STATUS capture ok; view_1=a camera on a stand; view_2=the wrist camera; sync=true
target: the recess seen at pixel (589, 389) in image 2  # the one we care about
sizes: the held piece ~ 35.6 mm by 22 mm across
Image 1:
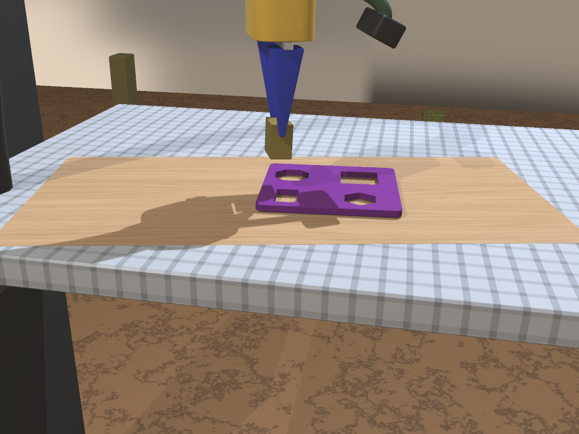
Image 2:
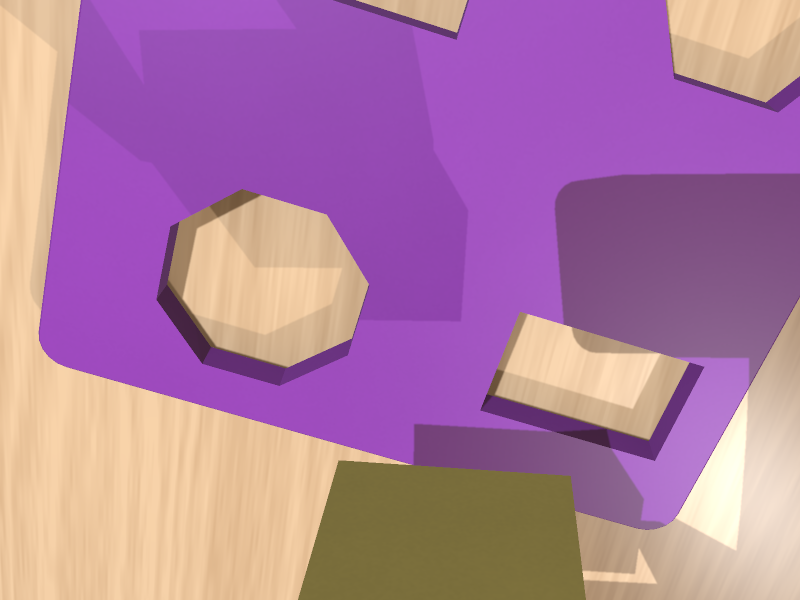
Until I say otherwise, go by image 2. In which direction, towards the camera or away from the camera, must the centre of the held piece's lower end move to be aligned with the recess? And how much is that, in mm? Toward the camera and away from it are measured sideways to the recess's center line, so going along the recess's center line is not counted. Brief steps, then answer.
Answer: Image 2: leading end at x=451, y=523, recess at x=589, y=389
Image 1: leading end at x=277, y=154, recess at x=286, y=195
Let g be the gap along the axis, d the offset away from image 2's camera, and s the offset to the right in image 2
s ≈ -26.0 mm
In image 2 it looks 16.4 mm out along the axis: 0.54 g + 0.84 d + 0.12 s = 16.4
In image 1 it looks 41.4 mm out along the axis: 0.94 g - 0.12 d - 0.33 s = 41.4
Solving: g = 35.0 mm, d = 0.7 mm
Answer: towards, 0.7 mm
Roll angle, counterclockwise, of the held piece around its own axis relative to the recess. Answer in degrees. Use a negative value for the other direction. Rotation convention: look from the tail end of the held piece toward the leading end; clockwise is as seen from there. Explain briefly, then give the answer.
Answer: Across its leading end, its midline runs from x=344, y=515 to x=560, y=531
Matched to the recess, that would run from x=348, y=491 to x=553, y=555
So it's rolled about 16° counterclockwise
Answer: 16
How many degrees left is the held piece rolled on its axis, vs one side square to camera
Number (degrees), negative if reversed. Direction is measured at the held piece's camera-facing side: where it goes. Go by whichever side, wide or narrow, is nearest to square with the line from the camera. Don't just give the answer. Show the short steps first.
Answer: Across its leading end, its midline runs from x=344, y=515 to x=560, y=531
Square to the camera, that would run from x=344, y=513 to x=559, y=534
So it's rolled about 2° left
Answer: 2
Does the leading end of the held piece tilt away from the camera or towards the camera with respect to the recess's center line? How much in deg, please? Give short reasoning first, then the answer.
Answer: If it were straight, the held piece would be seen about 40° from end-on
It's seen about 38° from end-on
Its tail end leans 40 - 38 = 2° towards the camera, so its leading end points away from the camera
Answer: away, 2 degrees
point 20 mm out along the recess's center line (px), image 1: x=286, y=176
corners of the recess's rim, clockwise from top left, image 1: x=277, y=188, x=298, y=189, x=296, y=202, x=273, y=201
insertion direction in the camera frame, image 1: [-0.01, 0.92, 0.39]
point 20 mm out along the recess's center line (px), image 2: x=604, y=451
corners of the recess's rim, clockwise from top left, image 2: x=519, y=311, x=704, y=366, x=654, y=460, x=480, y=410
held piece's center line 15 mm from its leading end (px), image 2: x=445, y=589
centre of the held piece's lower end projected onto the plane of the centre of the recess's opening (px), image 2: x=454, y=403
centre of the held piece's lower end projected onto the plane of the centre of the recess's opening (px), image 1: x=277, y=187
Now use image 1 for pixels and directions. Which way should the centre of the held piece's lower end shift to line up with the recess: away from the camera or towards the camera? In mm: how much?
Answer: towards, 24.4 mm
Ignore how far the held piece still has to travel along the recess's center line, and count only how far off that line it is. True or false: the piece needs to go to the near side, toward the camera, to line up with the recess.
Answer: True
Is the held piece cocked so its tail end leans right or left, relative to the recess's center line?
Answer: right
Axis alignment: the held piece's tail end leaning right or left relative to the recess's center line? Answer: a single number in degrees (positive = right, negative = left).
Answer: 2
